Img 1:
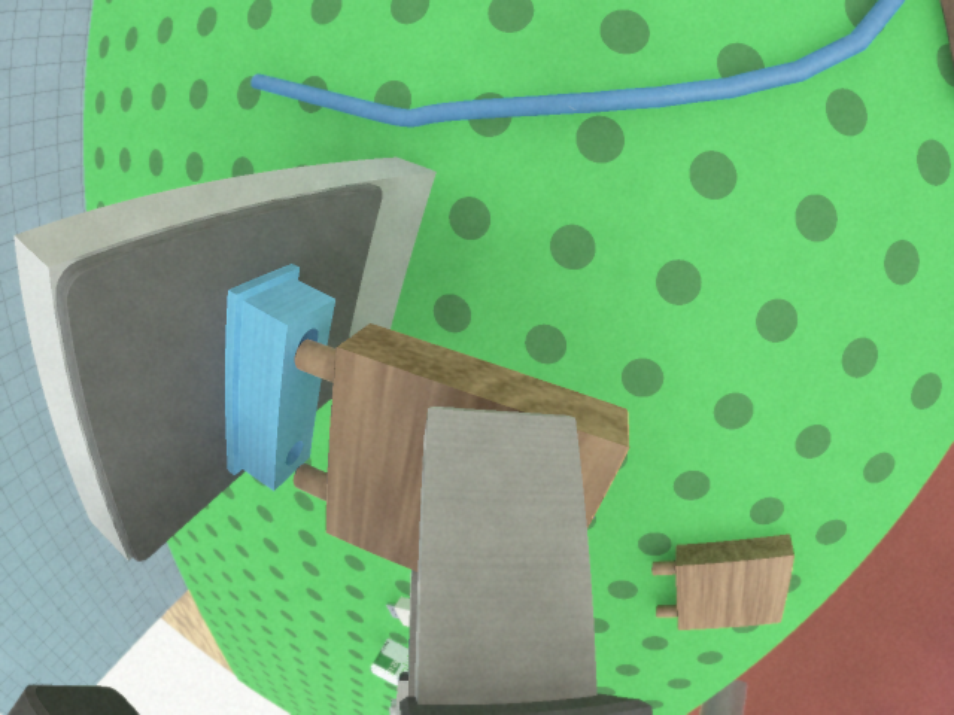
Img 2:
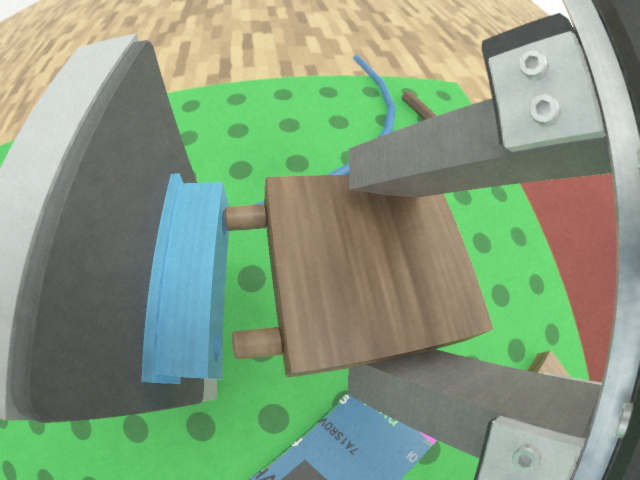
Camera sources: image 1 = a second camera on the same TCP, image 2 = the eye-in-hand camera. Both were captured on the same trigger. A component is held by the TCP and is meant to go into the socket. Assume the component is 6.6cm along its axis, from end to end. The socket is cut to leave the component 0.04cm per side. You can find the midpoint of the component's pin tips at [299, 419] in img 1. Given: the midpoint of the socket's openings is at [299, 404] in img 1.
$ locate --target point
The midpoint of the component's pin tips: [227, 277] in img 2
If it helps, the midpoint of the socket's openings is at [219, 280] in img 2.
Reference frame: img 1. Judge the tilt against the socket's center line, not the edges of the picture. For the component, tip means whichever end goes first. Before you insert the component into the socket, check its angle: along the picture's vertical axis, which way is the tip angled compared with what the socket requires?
Down

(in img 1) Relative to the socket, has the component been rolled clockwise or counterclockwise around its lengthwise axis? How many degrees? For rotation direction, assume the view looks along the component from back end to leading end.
3° clockwise

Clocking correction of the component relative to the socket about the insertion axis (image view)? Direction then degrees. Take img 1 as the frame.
CCW 3 deg

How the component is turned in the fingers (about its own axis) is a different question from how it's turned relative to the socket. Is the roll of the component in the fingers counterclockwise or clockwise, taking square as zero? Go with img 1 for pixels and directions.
Clockwise

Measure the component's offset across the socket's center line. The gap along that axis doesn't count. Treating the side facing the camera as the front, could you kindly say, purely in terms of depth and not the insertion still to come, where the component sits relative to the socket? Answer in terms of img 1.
In front of it

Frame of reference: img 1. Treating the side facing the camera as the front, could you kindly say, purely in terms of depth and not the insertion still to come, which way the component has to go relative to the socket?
Toward the back
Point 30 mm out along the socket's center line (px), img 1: [409, 468]
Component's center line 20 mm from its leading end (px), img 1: [377, 451]
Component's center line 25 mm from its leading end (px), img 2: [326, 268]
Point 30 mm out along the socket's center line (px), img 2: [334, 280]
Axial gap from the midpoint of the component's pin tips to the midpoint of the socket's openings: 2.9 mm
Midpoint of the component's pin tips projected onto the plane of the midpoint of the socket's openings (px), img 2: [216, 277]
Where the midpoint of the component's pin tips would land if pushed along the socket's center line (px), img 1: [289, 413]

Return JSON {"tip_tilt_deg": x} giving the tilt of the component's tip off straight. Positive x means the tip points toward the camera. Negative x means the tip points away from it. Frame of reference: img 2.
{"tip_tilt_deg": 6}
